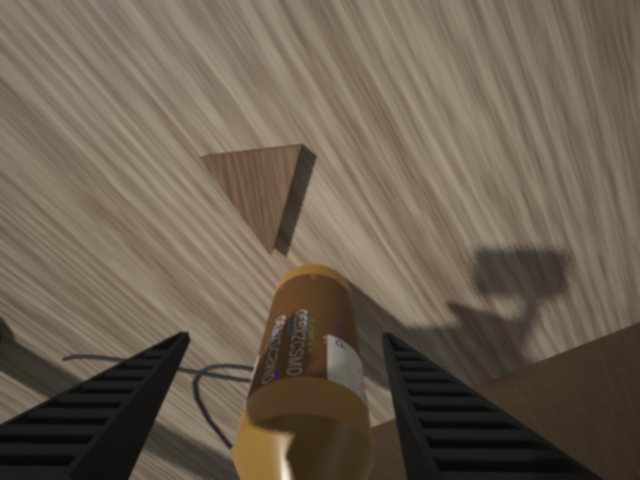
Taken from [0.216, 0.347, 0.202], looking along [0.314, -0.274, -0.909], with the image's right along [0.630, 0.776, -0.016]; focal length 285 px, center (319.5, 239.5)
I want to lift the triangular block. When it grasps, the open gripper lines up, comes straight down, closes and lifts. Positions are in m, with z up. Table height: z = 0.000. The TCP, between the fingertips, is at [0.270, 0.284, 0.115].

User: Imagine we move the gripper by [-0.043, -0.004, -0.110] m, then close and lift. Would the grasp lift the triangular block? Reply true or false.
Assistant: true

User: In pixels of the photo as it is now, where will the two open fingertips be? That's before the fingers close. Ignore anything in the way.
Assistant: [205, 189] and [313, 188]

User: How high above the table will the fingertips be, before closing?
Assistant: 0.005 m
